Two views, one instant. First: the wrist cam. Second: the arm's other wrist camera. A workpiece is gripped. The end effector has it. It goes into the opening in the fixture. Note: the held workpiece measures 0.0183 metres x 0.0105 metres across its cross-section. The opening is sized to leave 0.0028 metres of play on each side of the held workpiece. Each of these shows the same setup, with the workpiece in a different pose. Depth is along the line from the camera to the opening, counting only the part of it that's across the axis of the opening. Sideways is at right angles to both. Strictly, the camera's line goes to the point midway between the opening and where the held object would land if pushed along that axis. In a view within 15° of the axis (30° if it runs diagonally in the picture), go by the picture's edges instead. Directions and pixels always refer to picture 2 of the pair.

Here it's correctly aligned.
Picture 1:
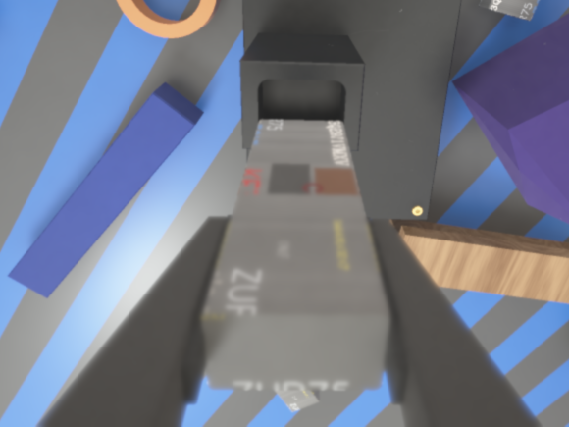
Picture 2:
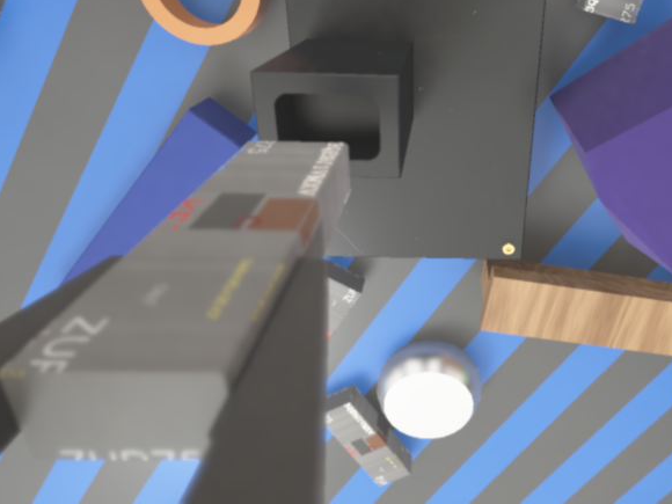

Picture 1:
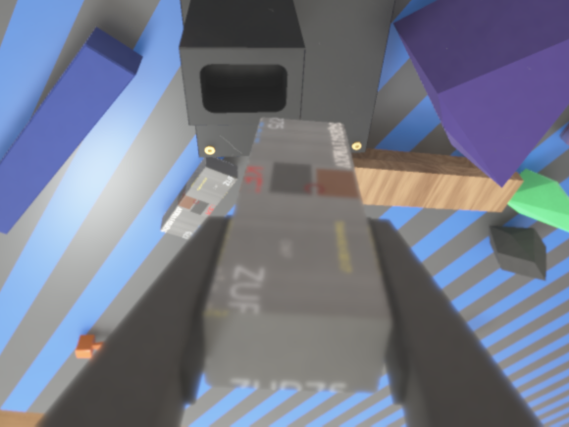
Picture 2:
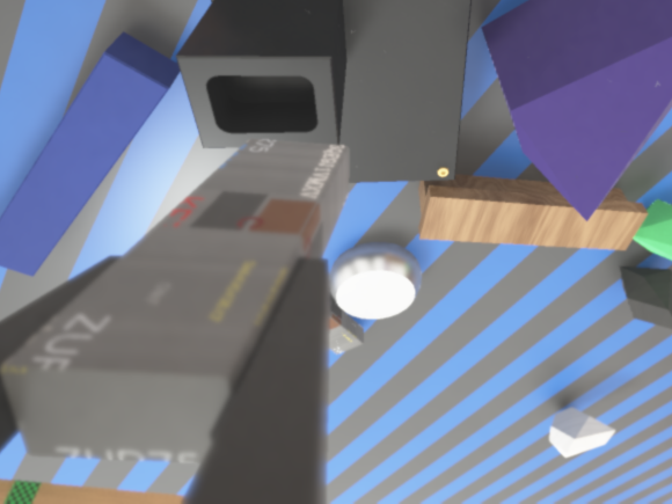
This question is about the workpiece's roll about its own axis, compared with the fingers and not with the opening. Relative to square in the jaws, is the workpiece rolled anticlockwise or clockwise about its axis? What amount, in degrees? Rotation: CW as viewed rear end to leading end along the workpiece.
Clockwise, 3°
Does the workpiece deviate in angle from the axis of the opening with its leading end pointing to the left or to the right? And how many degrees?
Right, 12°
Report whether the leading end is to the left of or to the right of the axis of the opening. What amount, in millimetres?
Right, 9.8 mm
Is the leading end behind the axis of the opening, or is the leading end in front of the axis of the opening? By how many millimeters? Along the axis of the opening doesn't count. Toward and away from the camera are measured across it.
In front, 9.0 mm
